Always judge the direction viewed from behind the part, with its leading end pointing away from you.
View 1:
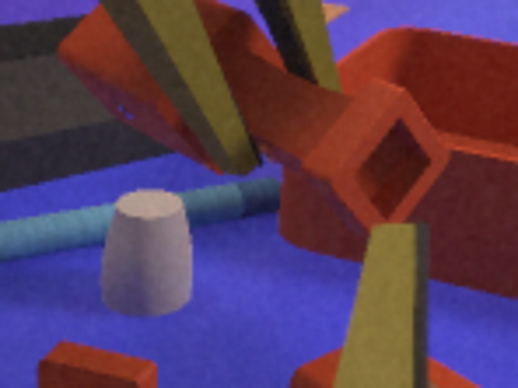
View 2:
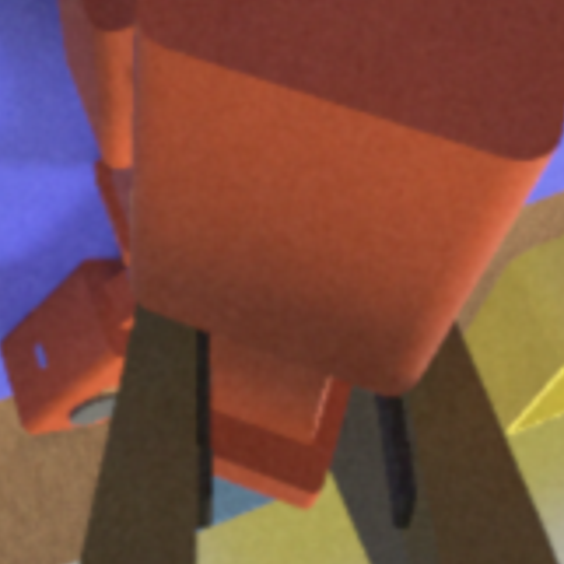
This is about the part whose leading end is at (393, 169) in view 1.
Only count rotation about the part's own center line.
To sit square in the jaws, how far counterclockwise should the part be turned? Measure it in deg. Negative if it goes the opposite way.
+20
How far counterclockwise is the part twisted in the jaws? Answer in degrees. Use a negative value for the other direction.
-20
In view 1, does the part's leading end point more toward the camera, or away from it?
toward
